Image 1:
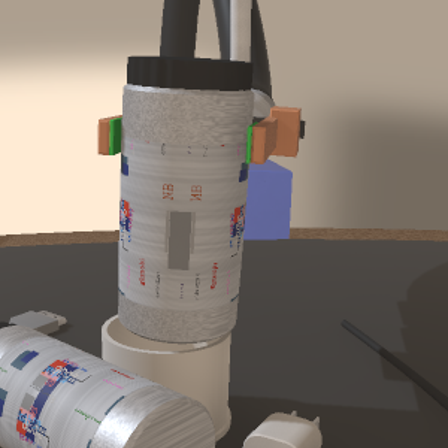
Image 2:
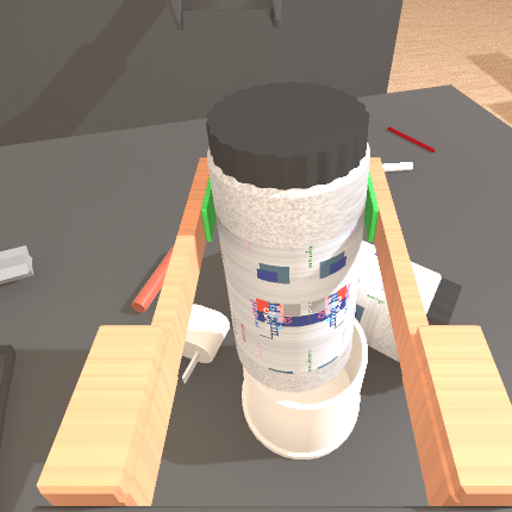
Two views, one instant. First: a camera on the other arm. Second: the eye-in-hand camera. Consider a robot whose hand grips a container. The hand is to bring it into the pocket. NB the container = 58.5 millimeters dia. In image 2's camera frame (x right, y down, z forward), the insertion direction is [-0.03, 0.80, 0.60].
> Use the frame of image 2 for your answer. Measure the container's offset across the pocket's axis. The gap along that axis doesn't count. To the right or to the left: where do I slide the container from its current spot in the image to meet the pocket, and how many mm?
To the right, 5.7 mm

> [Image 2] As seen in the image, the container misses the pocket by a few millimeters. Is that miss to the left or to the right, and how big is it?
To the left, 5.7 mm

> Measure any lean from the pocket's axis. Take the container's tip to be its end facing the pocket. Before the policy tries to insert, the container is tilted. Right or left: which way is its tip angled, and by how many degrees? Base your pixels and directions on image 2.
Right, 3.0 degrees

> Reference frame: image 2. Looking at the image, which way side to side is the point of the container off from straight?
Right

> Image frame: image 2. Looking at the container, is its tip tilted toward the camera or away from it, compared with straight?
toward

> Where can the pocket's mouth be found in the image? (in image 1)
(166, 328)

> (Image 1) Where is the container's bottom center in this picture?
(177, 320)

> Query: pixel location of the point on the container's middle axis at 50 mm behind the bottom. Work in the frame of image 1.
(181, 222)

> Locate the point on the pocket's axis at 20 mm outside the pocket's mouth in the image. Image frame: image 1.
(166, 290)

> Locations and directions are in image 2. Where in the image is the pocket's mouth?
(304, 344)

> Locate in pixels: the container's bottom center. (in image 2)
(294, 338)

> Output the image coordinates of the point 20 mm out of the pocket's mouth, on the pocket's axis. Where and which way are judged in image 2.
(306, 321)

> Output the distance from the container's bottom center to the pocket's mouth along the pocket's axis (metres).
0.0049 m

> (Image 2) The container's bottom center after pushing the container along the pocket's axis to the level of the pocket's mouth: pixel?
(293, 343)

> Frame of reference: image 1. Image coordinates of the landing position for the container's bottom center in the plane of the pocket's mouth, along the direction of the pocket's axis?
(177, 329)
